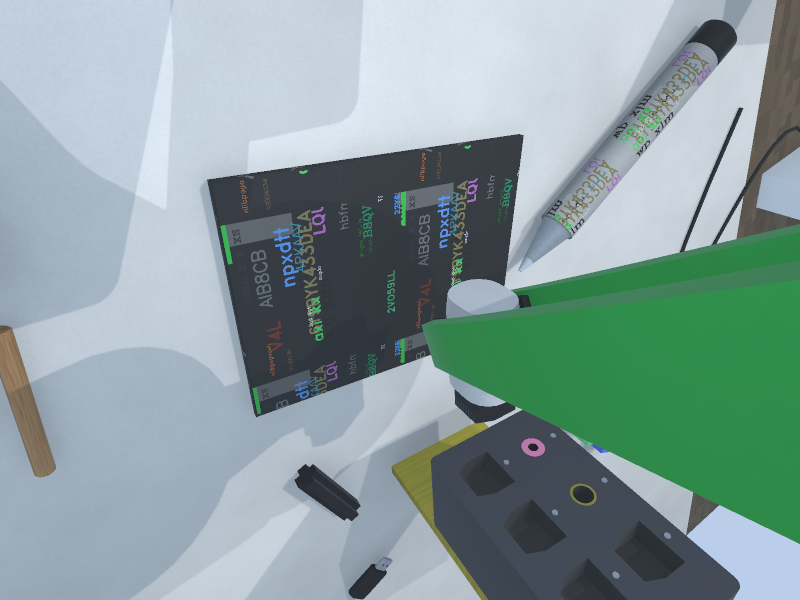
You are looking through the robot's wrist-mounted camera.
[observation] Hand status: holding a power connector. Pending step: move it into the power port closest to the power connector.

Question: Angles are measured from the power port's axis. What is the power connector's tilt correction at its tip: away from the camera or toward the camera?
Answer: The tip needs 2.2° away from the camera.

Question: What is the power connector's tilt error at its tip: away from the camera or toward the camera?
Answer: The tip is off by 2.2° toward the camera.

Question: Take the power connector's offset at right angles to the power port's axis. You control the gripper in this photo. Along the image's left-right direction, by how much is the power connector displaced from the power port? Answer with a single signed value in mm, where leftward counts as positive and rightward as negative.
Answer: +1.4 mm

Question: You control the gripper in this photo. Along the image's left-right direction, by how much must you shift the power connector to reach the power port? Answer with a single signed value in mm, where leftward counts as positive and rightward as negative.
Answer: -1.4 mm

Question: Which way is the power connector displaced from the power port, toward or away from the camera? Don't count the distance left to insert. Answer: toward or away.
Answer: away
